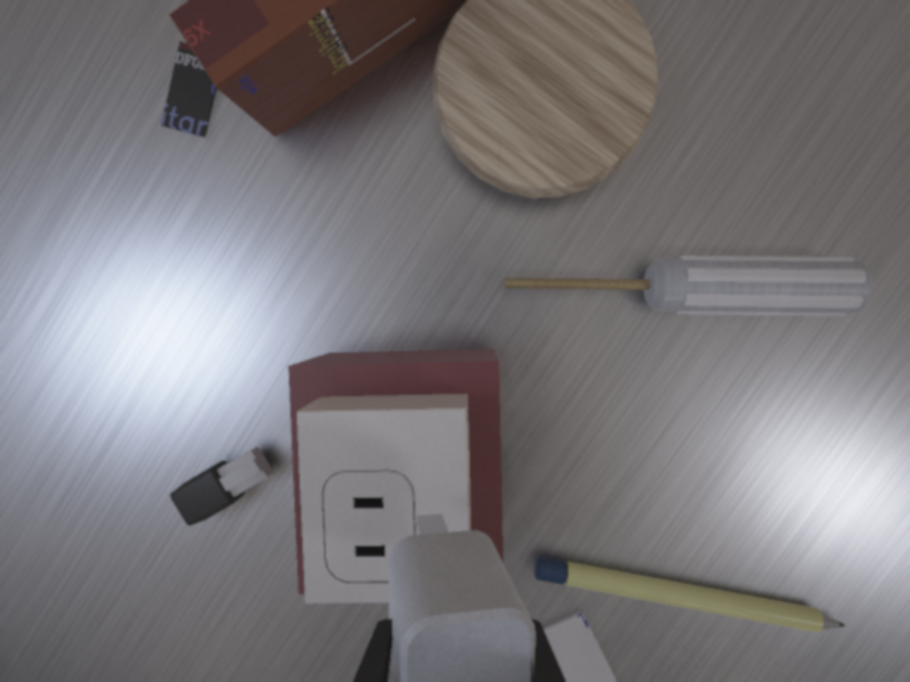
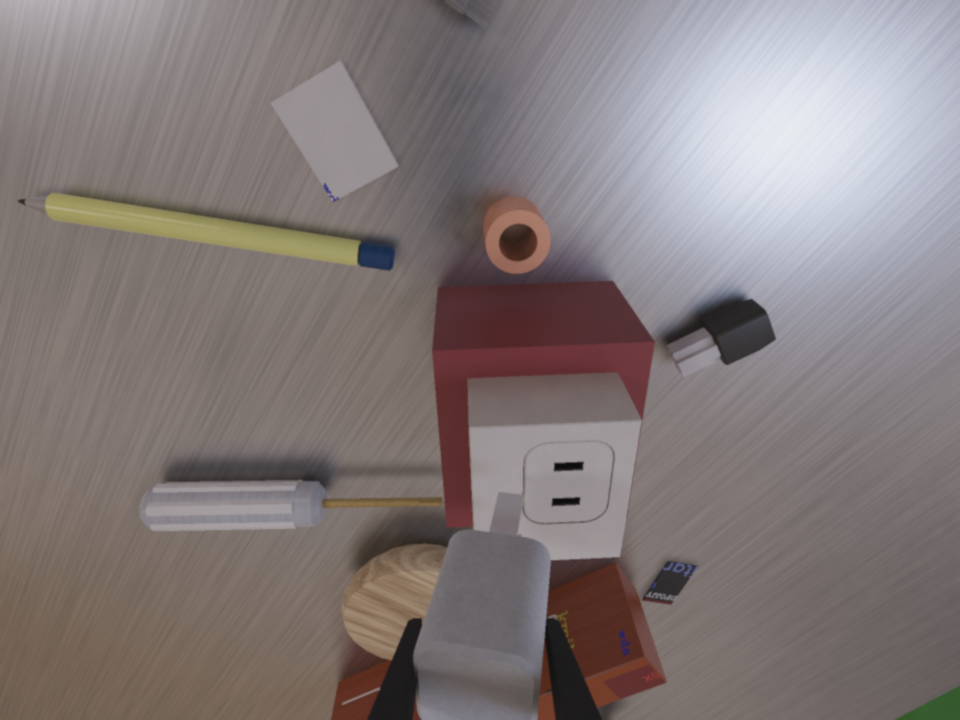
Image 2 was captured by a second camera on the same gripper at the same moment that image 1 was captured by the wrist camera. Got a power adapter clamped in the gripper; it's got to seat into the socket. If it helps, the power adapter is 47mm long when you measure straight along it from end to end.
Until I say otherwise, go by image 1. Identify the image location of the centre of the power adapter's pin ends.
(428, 542)
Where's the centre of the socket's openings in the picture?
(369, 527)
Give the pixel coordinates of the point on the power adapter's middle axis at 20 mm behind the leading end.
(442, 590)
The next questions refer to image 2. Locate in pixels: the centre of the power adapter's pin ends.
(510, 514)
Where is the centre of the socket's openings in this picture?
(567, 484)
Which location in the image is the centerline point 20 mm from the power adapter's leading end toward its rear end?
(498, 577)
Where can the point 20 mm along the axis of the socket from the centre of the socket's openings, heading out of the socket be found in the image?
(582, 544)
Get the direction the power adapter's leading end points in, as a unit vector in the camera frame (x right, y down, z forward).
[0.18, -0.42, 0.89]
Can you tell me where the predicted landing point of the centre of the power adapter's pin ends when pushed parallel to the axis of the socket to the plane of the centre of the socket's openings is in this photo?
(507, 487)
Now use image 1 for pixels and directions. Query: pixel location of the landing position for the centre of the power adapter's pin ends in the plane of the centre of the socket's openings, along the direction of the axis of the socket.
(431, 526)
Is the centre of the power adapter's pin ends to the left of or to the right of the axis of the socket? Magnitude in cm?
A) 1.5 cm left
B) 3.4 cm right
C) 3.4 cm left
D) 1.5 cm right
D
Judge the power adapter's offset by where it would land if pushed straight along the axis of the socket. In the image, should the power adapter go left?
Yes
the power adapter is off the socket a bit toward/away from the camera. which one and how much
toward, 6 mm
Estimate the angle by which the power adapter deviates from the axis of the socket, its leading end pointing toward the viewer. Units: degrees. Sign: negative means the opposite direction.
1
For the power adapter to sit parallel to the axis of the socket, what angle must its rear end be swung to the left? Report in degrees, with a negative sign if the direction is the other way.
13
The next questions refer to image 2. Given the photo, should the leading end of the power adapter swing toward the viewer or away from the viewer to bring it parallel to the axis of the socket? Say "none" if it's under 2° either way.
Toward
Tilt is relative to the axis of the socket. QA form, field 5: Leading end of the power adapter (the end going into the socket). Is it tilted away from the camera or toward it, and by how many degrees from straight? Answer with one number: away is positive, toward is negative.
7°
